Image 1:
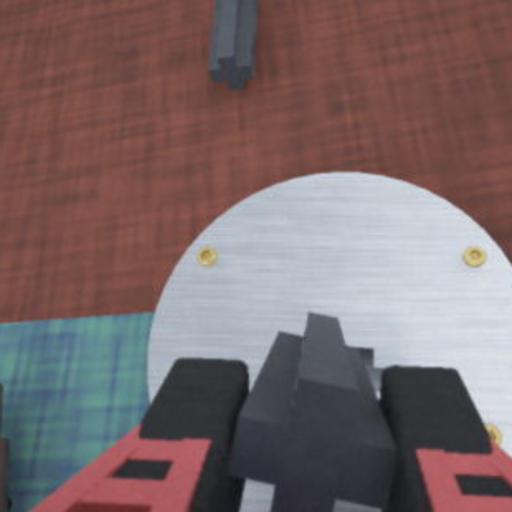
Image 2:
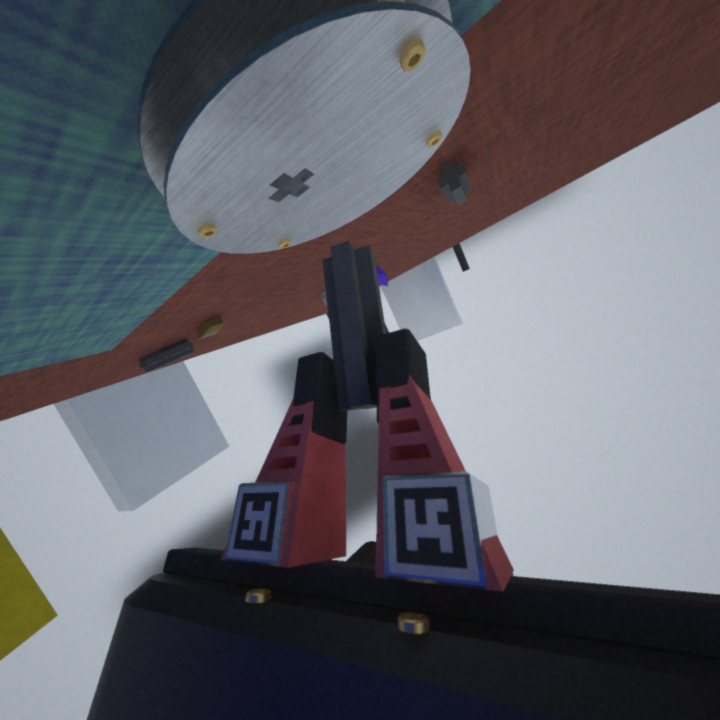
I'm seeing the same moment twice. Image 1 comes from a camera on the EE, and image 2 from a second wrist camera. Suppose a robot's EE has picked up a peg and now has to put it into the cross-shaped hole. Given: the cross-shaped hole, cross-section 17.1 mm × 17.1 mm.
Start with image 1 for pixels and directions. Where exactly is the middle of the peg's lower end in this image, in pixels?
x=315, y=353
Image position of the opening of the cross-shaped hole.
x=361, y=379
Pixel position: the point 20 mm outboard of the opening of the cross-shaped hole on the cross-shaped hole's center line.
x=358, y=363
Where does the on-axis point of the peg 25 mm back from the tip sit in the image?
x=314, y=388
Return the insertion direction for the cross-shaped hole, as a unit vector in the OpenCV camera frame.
[0.16, 0.39, 0.91]
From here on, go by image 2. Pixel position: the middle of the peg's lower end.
x=348, y=257
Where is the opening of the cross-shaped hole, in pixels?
x=291, y=186
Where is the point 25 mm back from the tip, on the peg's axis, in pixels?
x=357, y=325
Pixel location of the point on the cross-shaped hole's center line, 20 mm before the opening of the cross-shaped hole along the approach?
x=316, y=240
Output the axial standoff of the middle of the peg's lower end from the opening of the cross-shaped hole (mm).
31 mm
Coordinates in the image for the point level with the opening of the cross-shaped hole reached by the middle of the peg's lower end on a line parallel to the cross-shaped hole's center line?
x=309, y=170
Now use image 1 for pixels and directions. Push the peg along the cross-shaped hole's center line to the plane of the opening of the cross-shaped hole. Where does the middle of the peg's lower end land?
x=329, y=379
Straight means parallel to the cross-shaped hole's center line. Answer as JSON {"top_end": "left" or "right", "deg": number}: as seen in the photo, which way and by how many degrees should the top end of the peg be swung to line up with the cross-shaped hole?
{"top_end": "left", "deg": 6}
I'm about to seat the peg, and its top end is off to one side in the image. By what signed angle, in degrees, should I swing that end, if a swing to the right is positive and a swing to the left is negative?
-6°
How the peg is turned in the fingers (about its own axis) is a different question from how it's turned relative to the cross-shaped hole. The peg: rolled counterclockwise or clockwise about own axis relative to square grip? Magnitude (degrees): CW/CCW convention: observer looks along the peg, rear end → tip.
Clockwise, 10°
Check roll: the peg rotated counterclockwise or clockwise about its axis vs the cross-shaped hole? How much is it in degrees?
Clockwise, 10°
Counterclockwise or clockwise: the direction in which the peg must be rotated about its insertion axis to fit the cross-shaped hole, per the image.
counterclockwise
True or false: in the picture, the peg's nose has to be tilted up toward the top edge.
False
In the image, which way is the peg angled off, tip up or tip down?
Tip up
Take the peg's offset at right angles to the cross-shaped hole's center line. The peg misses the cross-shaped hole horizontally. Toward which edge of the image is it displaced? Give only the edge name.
left
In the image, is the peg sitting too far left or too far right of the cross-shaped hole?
Left
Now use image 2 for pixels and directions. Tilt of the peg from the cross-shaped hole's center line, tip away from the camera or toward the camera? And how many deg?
Away, 21°
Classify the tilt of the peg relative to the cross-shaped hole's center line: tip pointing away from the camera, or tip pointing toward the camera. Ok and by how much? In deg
Away, 21°
